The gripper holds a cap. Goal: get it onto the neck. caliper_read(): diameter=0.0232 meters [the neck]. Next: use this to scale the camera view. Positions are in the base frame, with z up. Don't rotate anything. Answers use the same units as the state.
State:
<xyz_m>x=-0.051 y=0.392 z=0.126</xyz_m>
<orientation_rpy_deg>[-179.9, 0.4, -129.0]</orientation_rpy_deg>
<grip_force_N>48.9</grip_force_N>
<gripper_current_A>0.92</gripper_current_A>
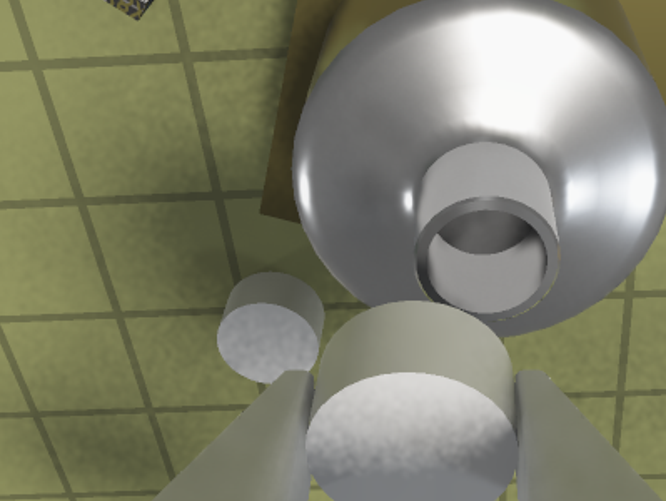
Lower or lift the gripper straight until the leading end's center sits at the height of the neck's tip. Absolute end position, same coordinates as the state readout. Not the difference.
x=-0.051 y=0.392 z=0.110

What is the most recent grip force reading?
48.9 N
